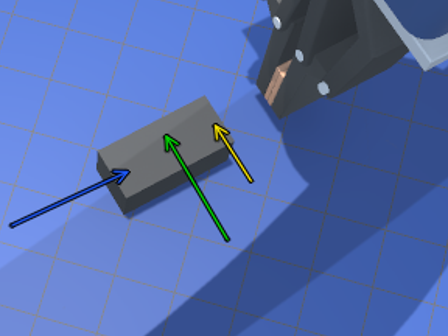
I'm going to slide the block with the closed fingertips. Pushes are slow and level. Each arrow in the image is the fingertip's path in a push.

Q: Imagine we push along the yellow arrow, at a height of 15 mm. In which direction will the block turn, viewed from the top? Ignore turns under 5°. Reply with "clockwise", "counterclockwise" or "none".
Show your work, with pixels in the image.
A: The push goes from (251, 181) to (215, 125).
In the image, it goes mostly up.
The center of mass is at (163, 155). Projected to the push's height, it's at (165, 150).
The push's line passes right of the center of mass.
Pushing up, right of the center of mass, turns it counterclockwise.
Answer: counterclockwise
